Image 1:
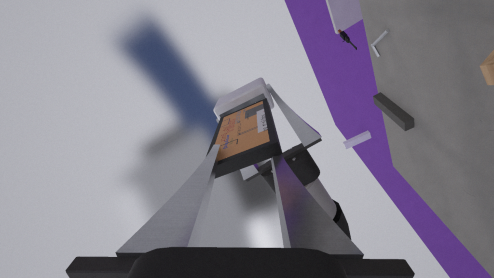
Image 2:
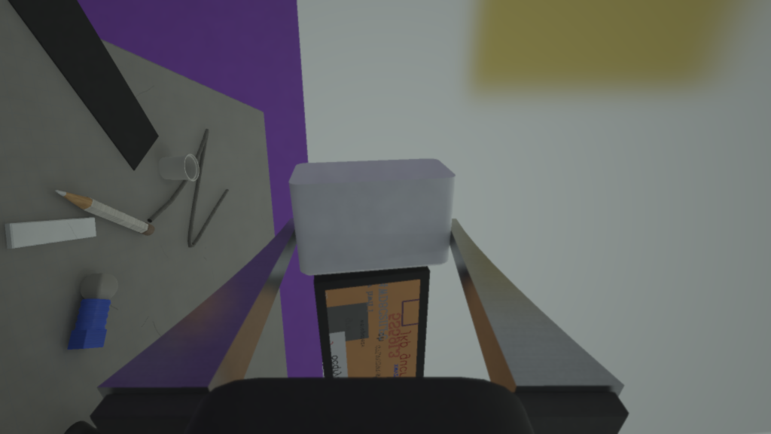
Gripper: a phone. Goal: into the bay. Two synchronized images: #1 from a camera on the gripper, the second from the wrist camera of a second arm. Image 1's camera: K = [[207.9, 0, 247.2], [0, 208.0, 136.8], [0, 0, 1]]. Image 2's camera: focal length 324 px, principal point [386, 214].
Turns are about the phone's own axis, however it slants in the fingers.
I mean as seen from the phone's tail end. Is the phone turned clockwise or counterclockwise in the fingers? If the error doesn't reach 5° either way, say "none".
Counterclockwise
